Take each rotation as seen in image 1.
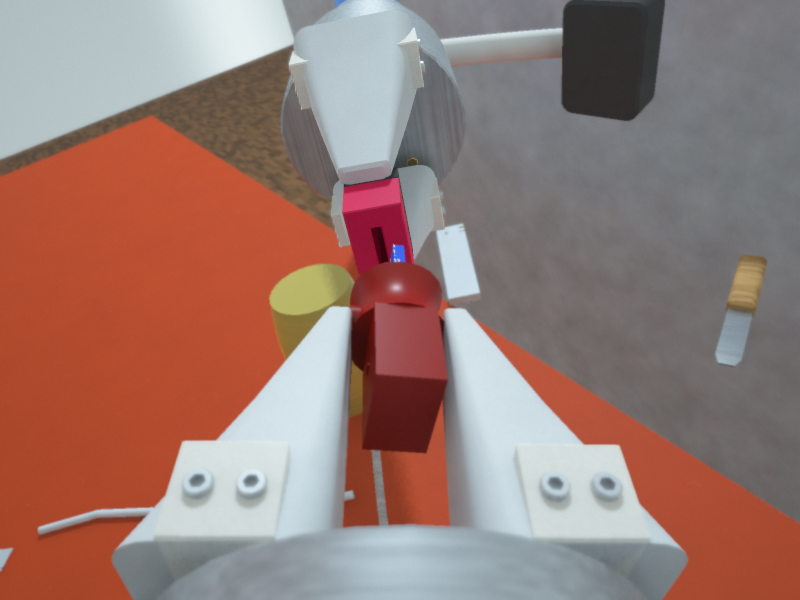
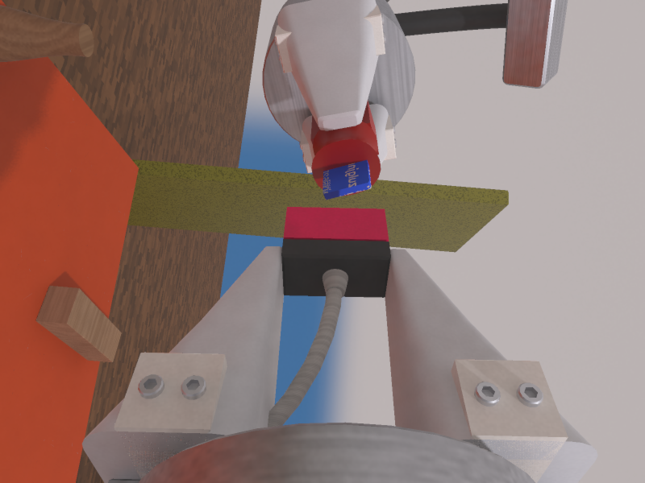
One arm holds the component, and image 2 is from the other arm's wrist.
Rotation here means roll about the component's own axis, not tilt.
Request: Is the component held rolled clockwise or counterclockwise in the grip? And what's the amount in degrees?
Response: clockwise, 7°

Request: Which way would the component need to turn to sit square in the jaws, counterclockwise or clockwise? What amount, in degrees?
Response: counterclockwise, 7°
